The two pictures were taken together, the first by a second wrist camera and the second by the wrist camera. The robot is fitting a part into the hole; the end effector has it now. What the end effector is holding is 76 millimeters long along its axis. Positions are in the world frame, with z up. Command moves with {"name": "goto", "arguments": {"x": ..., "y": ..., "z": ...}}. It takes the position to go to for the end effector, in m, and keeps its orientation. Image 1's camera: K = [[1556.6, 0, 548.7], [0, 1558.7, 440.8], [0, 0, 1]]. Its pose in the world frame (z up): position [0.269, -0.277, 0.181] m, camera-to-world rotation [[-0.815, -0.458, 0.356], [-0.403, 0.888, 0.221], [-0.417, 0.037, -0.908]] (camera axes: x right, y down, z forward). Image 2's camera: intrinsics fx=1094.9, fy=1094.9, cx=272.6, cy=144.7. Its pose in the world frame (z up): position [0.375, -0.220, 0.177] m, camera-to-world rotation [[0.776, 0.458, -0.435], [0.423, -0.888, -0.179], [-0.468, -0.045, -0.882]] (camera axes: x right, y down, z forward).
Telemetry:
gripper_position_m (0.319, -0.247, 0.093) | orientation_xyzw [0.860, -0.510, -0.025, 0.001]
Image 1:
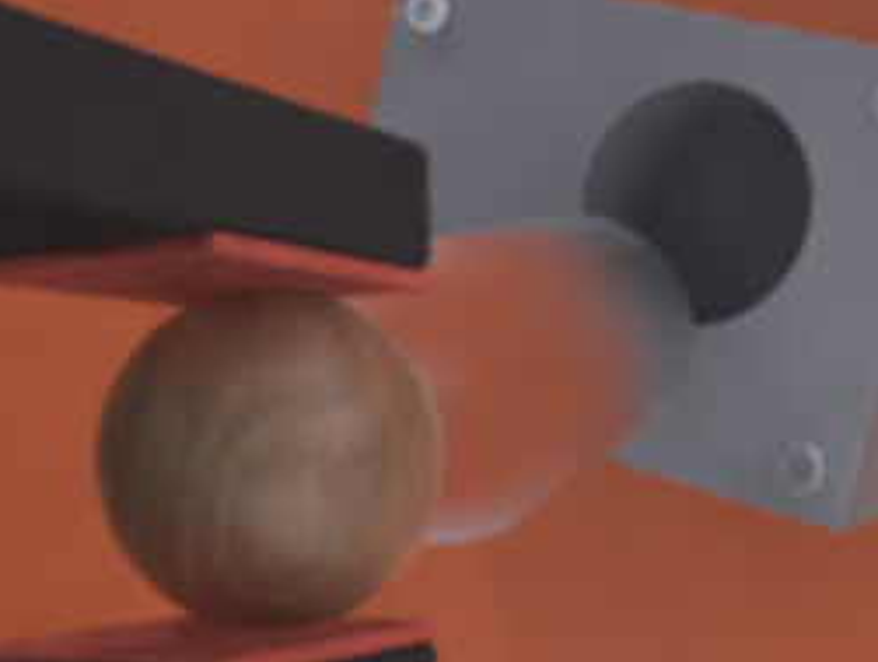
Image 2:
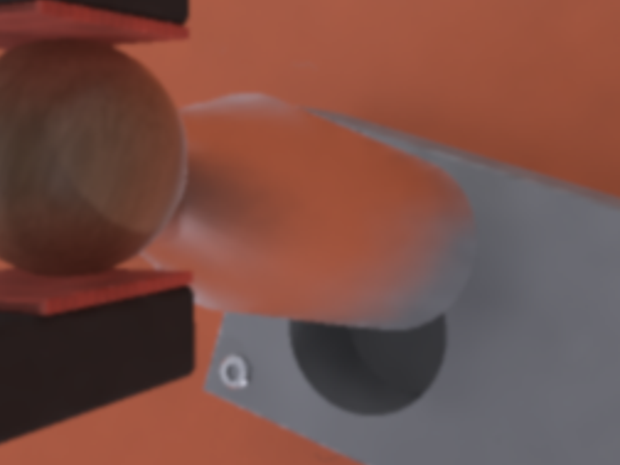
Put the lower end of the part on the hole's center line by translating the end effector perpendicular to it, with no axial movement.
{"name": "goto", "arguments": {"x": 0.317, "y": -0.263, "z": 0.093}}
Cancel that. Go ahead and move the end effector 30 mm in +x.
{"name": "goto", "arguments": {"x": 0.349, "y": -0.247, "z": 0.093}}
